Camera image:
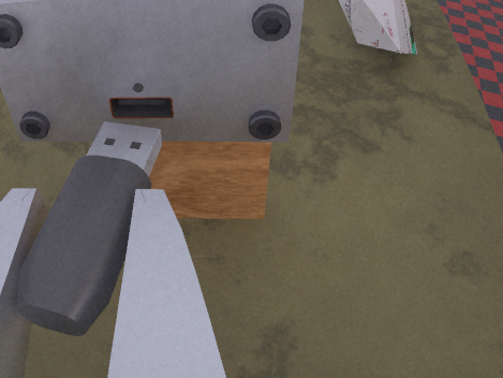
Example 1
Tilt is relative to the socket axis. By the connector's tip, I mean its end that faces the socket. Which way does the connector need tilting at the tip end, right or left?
Left

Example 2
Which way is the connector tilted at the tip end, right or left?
Right

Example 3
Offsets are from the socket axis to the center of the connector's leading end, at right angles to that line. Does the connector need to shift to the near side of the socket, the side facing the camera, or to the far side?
near

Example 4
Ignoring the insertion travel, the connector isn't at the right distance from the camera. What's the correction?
Bring it closer to the camera.

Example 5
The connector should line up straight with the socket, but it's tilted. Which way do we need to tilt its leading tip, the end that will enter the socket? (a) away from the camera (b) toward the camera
a

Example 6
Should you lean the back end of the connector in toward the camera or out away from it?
toward

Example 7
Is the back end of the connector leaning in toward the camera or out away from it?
away
